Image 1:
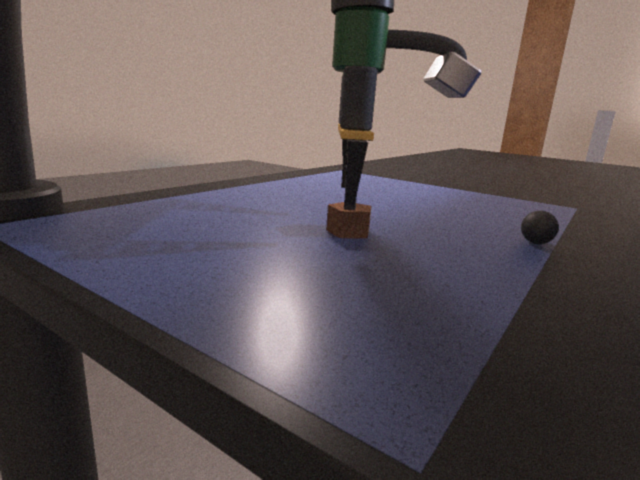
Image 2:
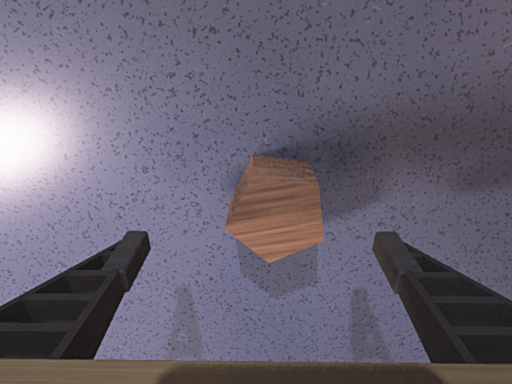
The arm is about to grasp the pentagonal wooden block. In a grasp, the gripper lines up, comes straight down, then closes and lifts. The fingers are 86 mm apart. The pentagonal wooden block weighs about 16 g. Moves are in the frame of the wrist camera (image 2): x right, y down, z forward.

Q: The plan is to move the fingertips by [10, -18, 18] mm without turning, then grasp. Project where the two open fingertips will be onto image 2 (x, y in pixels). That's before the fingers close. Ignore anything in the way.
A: [185, 192] and [378, 193]

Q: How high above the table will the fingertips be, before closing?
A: 7 mm

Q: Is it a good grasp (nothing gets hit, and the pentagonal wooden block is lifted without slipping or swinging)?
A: Yes
